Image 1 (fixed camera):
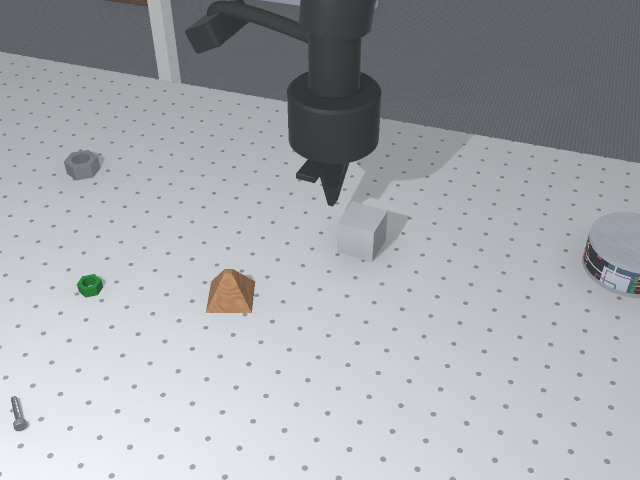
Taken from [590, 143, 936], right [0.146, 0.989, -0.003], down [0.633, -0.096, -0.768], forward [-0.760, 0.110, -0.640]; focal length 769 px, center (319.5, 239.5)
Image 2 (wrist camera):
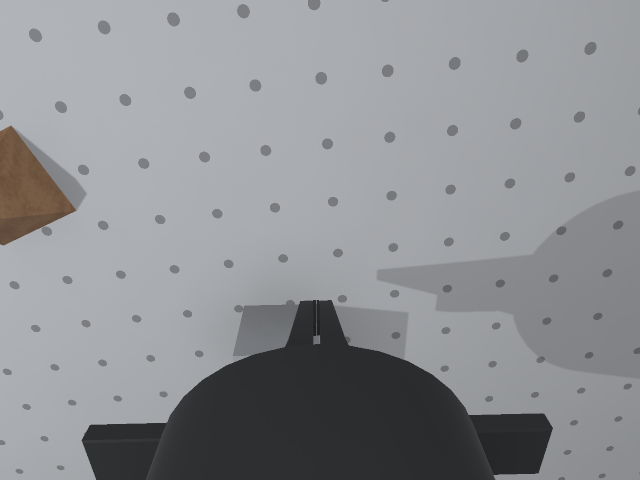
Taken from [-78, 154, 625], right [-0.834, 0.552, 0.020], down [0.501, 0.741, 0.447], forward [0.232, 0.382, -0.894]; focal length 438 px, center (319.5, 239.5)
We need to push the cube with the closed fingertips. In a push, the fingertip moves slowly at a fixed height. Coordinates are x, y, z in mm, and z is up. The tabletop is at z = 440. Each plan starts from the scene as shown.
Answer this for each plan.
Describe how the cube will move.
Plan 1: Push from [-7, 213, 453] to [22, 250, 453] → It slides, and turns counterclockwise by about 15° (seen from above).
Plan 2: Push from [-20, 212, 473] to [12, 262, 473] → It slides along with almost no turn.
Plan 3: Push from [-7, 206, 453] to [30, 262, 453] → It slides, and turns counterclockwise by about 30° (seen from above).
